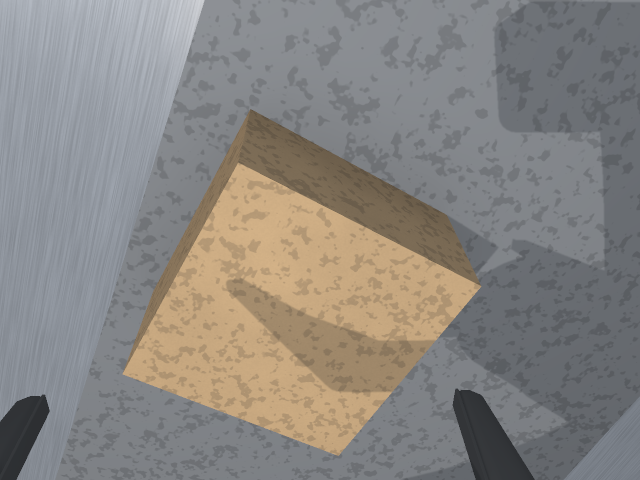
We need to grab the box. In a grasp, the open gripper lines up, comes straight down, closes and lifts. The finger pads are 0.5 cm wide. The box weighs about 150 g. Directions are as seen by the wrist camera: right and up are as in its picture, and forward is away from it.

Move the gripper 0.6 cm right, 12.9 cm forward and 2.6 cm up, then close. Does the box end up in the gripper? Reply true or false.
false

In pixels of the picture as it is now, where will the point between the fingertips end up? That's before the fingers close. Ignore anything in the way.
(299, 261)

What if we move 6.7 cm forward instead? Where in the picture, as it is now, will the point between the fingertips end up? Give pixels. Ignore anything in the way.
(275, 345)

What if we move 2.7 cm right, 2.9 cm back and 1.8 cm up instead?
(389, 342)

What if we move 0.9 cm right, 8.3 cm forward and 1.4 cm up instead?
(305, 299)

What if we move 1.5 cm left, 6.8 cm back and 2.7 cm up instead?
(40, 317)

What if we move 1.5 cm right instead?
(321, 399)

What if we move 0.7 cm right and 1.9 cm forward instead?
(288, 379)
